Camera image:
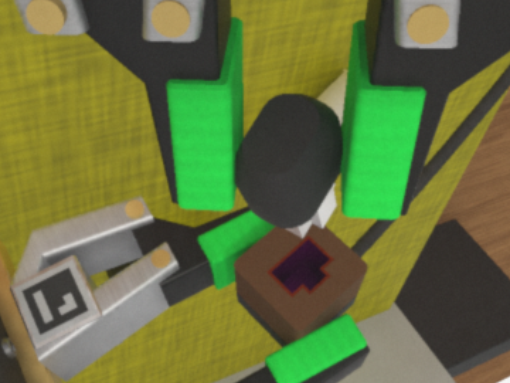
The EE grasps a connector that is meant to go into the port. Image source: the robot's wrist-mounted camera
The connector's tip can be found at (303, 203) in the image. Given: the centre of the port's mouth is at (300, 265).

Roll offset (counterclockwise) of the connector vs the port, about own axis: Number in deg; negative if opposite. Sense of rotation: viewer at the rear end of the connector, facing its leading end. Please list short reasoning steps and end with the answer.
Across its leading end, its midline runs from (287, 230) to (319, 177)
Matched to the port, that would run from (281, 225) to (325, 181)
So it's rolled about 14° counterclockwise
Final answer: +14

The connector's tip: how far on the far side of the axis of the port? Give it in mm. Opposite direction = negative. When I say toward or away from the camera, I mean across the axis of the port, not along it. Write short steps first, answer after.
Leading end at (303, 203), port at (300, 265)
Gap along the axis ≈ 28.5 mm
Pushed straight in, it lands at (295, 261)
Its miss has a component of 3.5 px farther from the camera
Scale that way ≈ 4.15 px/mm
Offset = 3.5 / 4.15 = 0.8 mm
Final answer: +0.8

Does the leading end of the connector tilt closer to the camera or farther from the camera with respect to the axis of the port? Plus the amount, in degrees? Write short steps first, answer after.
Leading end at (303, 203)
30 mm back along its center line: (283, 140)
If it were straight, that would be at (316, 108)
The difference has a component of 32.6 px closer to the camera
At about 5.89 px/mm, that's 32.6 / 5.89 = 5.5 mm
Its rear end leans asin(5.5 / 30) = 11° that way, so its leading end points farther from the camera
Final answer: 11° farther

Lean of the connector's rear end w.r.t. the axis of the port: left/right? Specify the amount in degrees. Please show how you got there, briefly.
Leading end at (303, 203)
30 mm back along its center line: (283, 140)
If it were straight, that would be at (316, 108)
The difference has a component of 28.0 px left
At about 7.01 px/mm, that's 28.0 / 7.01 = 4.0 mm
Its rear end leans asin(4.0 / 30) = 8° that way, so its leading end points right
Final answer: 8° left
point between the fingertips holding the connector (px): (289, 174)
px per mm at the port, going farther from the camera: 4.2
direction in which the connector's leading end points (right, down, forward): [0.21, 0.26, 0.94]
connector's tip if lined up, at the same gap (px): (309, 208)
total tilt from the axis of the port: 13°
